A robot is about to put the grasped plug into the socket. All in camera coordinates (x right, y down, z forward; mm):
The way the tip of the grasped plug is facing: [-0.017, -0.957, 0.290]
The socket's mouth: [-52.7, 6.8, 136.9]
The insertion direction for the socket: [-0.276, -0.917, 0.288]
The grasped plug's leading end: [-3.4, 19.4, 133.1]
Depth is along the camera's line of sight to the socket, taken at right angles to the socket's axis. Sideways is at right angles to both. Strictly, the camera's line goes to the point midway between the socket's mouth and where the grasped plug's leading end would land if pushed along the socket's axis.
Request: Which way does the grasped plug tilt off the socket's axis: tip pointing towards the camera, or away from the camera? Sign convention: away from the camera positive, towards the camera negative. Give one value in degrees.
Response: -3

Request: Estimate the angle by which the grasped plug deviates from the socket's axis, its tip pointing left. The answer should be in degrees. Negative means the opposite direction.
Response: -15

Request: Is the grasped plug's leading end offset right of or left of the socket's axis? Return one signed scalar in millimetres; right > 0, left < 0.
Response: 43.3
